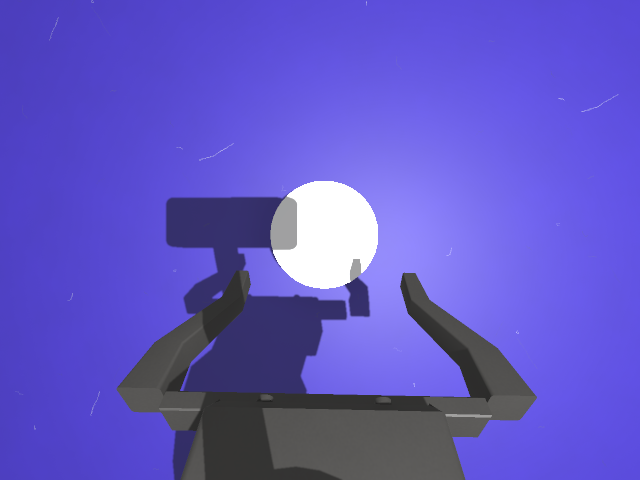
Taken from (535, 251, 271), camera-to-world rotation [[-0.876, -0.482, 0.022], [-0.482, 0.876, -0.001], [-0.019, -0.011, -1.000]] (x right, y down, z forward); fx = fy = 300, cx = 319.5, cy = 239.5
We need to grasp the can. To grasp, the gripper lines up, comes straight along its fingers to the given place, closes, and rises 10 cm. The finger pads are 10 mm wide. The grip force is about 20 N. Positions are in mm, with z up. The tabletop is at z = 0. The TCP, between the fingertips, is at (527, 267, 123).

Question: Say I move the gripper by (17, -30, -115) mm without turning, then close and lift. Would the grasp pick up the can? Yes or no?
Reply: No

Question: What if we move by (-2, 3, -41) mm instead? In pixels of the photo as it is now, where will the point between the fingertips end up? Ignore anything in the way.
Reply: (325, 276)

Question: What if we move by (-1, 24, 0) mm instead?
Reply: (304, 321)

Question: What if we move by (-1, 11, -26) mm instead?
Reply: (317, 291)

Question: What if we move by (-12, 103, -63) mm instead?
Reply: (270, 405)

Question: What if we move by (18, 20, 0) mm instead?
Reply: (273, 297)

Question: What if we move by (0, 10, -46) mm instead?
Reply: (318, 283)

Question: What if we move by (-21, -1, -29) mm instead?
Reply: (356, 288)

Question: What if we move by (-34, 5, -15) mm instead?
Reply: (374, 314)
